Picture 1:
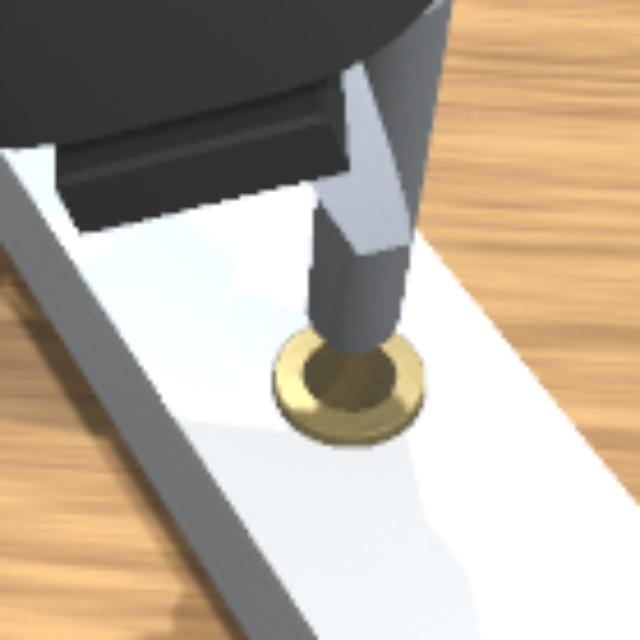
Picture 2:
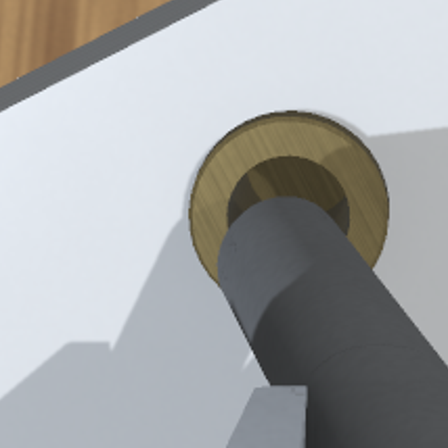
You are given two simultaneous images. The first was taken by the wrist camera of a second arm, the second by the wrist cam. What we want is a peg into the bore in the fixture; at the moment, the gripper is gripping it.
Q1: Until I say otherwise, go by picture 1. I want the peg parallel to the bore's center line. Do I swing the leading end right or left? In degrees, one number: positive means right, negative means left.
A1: +1
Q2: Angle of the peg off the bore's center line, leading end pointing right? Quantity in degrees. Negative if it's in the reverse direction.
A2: -1
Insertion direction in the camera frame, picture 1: [-0.01, 0.70, 0.72]
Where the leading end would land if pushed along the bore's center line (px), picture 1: (349, 373)
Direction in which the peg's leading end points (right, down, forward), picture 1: [-0.01, 0.47, 0.88]
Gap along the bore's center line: 11 mm
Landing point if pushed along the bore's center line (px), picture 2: (287, 217)
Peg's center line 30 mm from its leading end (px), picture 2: (365, 393)
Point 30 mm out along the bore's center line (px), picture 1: (360, 198)
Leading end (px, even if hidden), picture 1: (353, 313)
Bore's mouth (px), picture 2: (288, 217)
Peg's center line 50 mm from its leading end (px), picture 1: (380, 93)
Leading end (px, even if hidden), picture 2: (278, 255)
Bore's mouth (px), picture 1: (349, 374)
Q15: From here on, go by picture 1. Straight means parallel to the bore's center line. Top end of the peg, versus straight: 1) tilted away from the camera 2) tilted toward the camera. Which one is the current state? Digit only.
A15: 2
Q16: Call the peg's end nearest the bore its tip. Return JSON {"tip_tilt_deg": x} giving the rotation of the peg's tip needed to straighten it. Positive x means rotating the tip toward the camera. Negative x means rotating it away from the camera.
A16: {"tip_tilt_deg": 16}
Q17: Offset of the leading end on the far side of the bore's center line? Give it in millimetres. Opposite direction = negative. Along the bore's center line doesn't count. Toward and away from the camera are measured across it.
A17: 0
